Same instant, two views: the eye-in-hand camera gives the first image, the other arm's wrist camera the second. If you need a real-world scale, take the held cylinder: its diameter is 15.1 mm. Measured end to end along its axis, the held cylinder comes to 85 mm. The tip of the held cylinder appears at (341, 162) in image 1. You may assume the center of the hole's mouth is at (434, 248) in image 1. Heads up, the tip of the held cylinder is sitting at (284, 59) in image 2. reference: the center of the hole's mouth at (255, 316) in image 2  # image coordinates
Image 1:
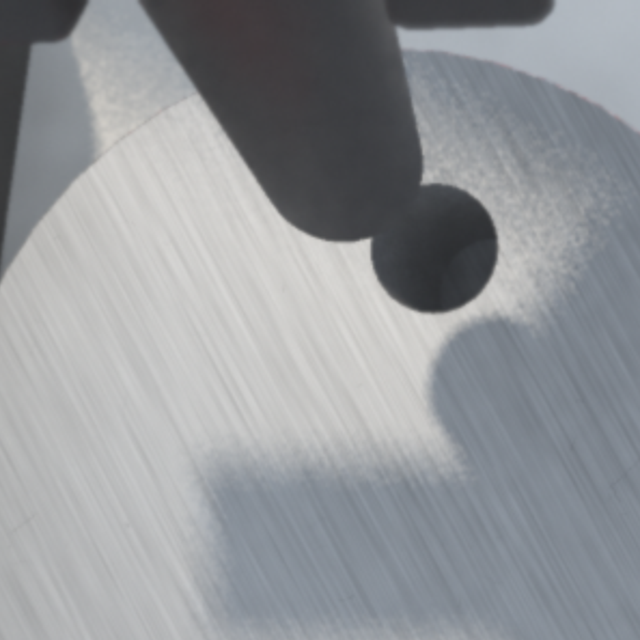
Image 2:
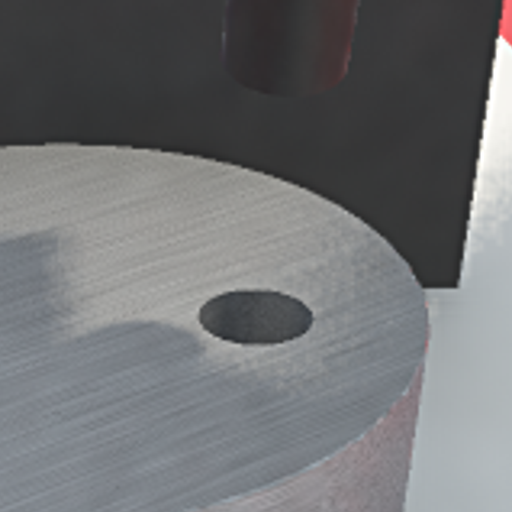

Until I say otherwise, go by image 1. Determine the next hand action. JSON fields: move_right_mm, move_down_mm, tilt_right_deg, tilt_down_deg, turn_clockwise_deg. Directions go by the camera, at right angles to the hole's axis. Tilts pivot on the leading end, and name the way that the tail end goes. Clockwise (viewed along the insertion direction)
{"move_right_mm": -0.1, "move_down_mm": 1.5, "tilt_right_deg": -12, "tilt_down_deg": 2, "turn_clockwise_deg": 0}
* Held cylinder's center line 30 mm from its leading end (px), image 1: (291, 41)
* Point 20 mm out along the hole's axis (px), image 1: (382, 210)
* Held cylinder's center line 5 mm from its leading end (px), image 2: (289, 19)
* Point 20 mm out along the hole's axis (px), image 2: (264, 168)
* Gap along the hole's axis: 33 mm
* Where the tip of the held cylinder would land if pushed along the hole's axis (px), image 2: (266, 316)
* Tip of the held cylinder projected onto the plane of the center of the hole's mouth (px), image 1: (435, 235)
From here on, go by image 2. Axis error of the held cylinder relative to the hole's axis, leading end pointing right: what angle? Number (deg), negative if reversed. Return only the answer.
-4
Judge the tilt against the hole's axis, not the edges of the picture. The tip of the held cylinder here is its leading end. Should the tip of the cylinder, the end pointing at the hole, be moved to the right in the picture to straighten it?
Yes
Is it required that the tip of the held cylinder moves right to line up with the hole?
No
